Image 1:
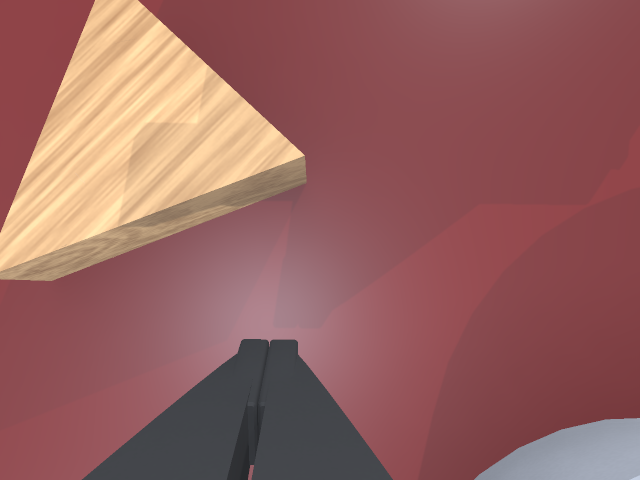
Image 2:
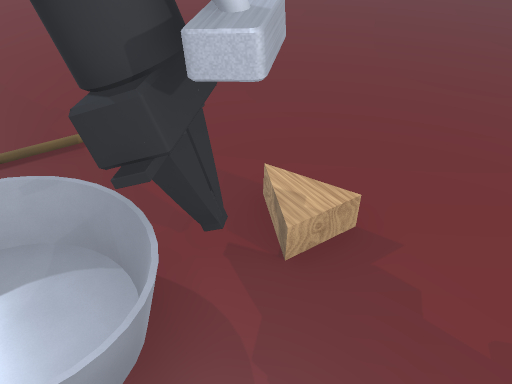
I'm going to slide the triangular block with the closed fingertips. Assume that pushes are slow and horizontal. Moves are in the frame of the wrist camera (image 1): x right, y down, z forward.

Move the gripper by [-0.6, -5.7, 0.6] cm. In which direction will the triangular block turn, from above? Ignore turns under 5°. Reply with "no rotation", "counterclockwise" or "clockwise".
counterclockwise

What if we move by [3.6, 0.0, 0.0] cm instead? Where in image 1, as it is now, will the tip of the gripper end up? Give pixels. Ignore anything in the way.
[424, 365]
